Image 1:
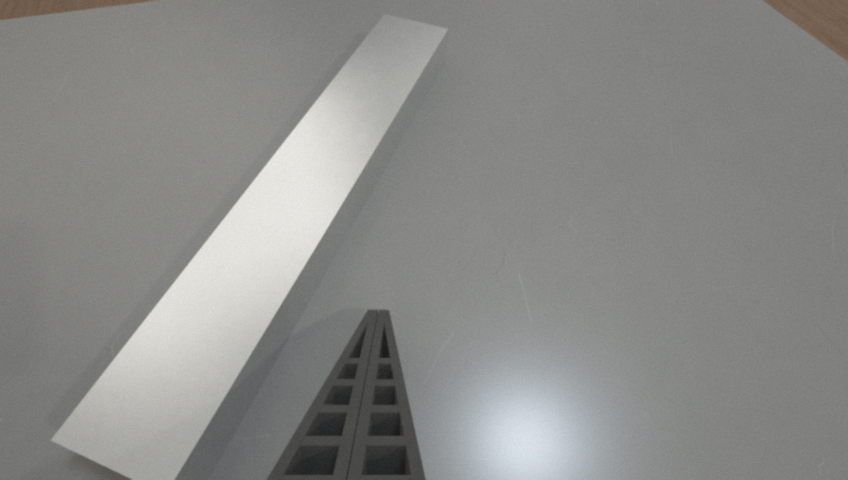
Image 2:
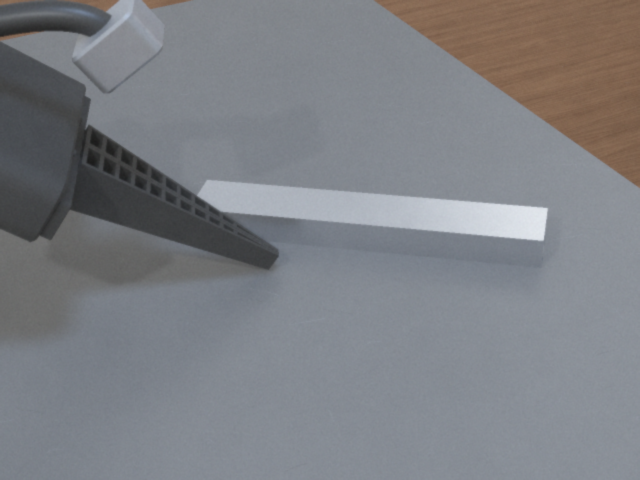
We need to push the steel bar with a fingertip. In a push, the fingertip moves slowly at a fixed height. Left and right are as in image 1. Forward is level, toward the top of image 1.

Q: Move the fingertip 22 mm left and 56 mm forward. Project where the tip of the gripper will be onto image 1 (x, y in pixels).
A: (330, 185)

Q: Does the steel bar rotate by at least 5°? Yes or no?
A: No

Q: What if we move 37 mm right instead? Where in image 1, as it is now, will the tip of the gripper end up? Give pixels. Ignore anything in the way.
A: (498, 326)

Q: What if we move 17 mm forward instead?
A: (381, 277)

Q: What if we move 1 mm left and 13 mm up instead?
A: (372, 308)
